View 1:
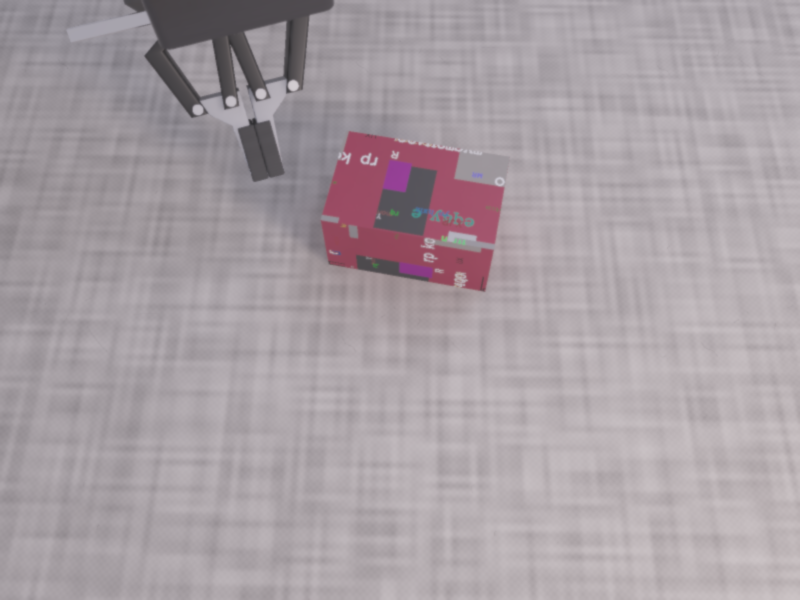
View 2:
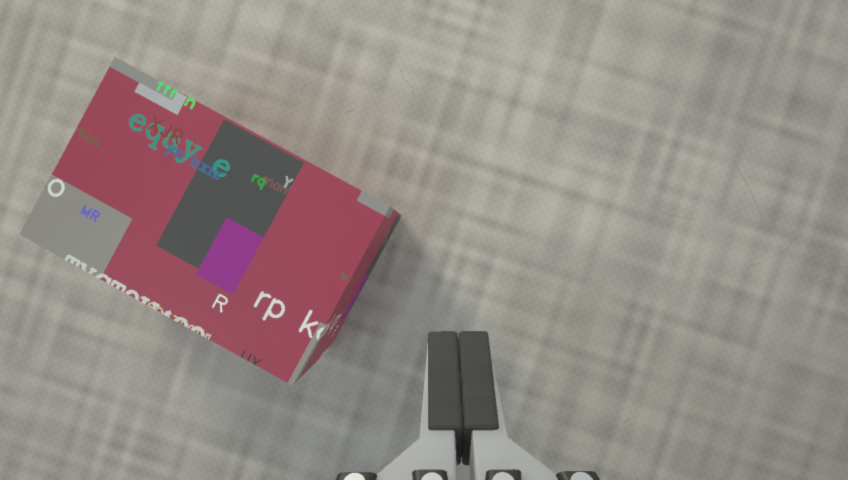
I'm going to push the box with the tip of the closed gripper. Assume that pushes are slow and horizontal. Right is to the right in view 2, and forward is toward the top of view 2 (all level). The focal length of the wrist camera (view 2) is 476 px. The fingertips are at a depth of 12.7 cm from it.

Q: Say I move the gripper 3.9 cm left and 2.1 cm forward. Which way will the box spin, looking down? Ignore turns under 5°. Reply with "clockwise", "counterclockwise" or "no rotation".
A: no rotation
